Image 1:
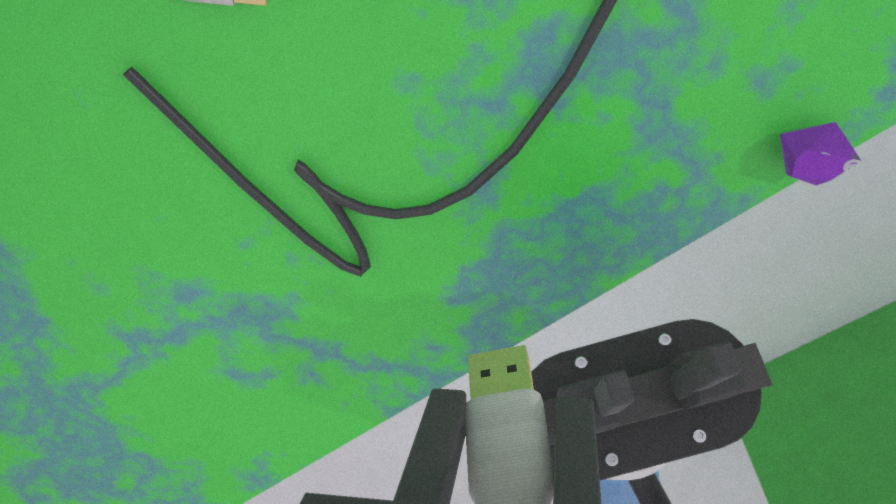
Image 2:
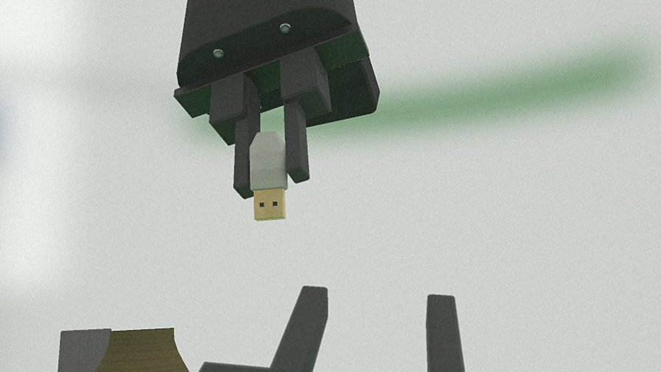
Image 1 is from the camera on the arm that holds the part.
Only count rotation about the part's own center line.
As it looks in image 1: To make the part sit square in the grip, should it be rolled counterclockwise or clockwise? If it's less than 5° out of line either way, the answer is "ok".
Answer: clockwise
